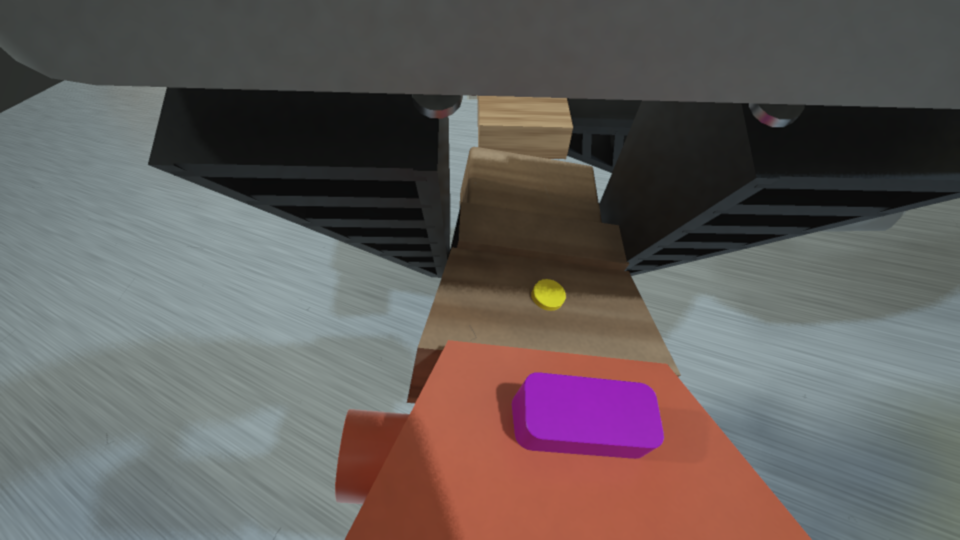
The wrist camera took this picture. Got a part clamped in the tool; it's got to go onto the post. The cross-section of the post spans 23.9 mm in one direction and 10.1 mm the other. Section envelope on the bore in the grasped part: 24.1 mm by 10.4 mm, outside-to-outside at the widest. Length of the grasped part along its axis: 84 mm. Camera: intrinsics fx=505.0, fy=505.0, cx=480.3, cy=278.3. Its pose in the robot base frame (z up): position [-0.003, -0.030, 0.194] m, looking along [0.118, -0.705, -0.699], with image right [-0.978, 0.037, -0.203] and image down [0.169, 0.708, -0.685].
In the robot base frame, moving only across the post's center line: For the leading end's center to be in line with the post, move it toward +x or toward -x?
-x
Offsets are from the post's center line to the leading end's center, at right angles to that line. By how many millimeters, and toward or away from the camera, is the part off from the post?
2 mm toward the camera.
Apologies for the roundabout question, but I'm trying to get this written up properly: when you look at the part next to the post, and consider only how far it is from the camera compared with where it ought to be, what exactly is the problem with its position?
It's too close to the camera
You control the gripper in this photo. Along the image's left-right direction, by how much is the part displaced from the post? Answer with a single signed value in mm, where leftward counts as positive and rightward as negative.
+1 mm
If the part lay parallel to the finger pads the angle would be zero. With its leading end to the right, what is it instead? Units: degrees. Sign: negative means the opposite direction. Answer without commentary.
2
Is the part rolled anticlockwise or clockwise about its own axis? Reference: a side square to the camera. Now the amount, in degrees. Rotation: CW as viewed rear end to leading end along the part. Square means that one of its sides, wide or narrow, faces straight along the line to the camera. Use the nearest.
Clockwise, 17 degrees
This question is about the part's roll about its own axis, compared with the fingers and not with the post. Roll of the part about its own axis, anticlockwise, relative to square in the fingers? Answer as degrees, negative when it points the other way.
-9
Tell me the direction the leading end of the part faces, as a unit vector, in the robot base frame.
[-0.09, -0.98, 0.16]
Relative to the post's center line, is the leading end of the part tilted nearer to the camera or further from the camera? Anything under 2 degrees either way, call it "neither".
Nearer
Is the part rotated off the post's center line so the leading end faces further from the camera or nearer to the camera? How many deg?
Nearer, 3 degrees
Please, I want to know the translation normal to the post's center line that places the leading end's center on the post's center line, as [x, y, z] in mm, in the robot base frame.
[-0.7, -0.2, -2.3]
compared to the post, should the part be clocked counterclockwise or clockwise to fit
counterclockwise
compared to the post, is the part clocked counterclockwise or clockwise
clockwise
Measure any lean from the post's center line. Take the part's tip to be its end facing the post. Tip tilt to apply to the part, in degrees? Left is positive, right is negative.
+2°
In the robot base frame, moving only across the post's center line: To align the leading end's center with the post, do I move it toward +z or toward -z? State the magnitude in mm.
-z, 2 mm
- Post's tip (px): [524, 142]
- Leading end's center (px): [524, 179]
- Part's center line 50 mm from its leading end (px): [533, 374]
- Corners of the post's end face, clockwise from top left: [479, 125], [572, 127], [566, 159], [478, 157]
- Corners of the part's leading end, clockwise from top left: [470, 145], [594, 165], [572, 210], [459, 193]
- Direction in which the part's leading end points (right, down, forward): [0.02, -0.82, 0.57]
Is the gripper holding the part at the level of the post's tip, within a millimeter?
No
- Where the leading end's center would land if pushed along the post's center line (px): [520, 136]
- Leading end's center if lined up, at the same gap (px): [529, 186]
